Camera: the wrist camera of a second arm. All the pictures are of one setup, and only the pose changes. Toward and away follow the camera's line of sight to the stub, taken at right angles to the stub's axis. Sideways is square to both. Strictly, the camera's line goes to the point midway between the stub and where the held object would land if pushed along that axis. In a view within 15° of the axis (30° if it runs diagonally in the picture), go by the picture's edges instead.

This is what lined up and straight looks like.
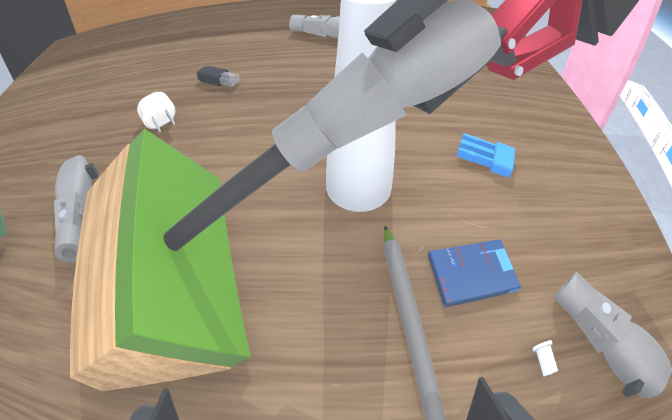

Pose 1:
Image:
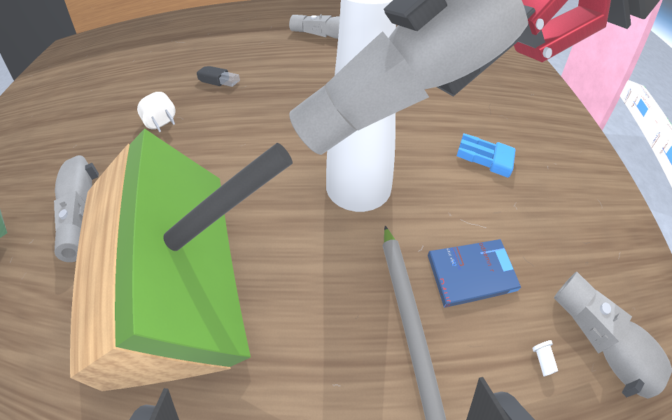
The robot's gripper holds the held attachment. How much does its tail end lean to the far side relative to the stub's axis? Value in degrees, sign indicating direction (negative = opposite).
-5.9
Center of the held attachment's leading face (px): (306, 132)
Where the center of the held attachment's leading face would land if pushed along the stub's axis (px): (281, 150)
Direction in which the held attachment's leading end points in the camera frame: [-0.80, 0.49, 0.35]

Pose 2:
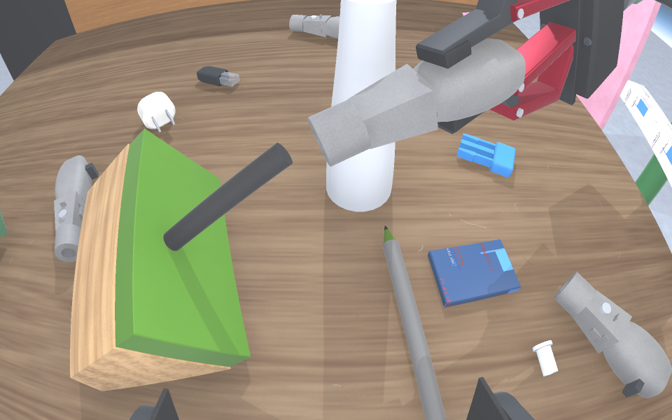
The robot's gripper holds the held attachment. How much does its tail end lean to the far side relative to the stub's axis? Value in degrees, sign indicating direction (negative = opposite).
14.1
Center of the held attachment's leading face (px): (318, 142)
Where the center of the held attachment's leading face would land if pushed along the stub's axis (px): (289, 163)
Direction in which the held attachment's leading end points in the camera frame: [-0.90, 0.43, -0.02]

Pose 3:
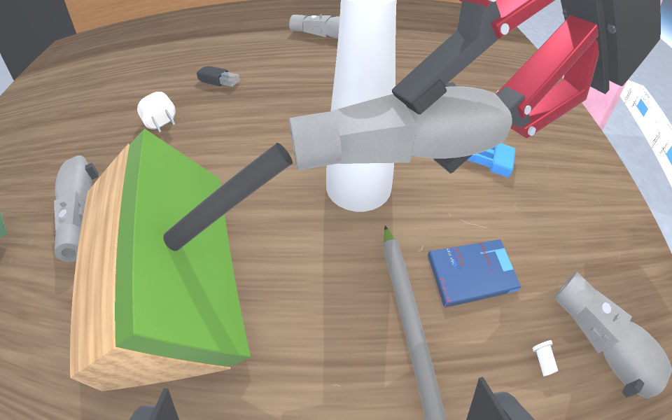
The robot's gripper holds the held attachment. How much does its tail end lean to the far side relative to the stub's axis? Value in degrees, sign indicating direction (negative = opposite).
16.5
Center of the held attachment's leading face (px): (293, 144)
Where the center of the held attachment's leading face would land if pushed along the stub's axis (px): (282, 152)
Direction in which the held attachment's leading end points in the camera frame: [-0.98, 0.18, -0.12]

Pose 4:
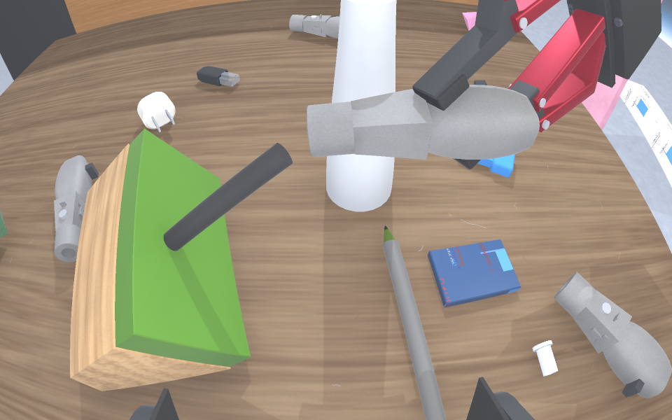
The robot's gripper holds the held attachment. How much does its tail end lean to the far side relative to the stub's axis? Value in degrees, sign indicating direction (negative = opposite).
4.4
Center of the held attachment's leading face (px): (310, 131)
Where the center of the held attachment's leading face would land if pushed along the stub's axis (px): (284, 149)
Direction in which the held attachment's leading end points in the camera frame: [-1.00, 0.07, 0.05]

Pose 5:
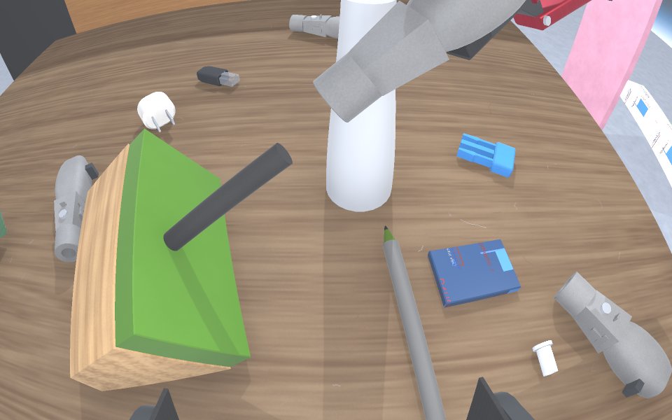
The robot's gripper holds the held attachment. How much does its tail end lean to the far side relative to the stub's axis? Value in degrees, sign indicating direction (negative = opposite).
-0.9
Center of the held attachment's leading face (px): (330, 102)
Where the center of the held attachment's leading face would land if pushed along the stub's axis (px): (276, 141)
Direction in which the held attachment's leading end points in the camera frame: [-0.77, 0.57, 0.28]

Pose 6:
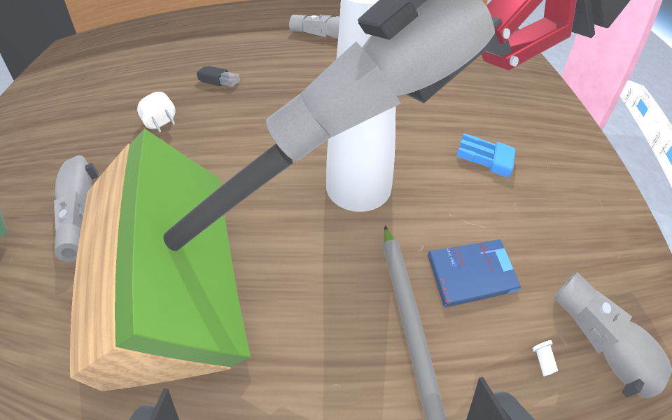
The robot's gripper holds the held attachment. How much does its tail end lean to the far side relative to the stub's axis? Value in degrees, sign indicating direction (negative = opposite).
0.0
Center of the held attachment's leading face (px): (282, 139)
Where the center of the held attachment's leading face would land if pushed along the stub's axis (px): (277, 143)
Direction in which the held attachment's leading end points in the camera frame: [-0.81, 0.53, 0.25]
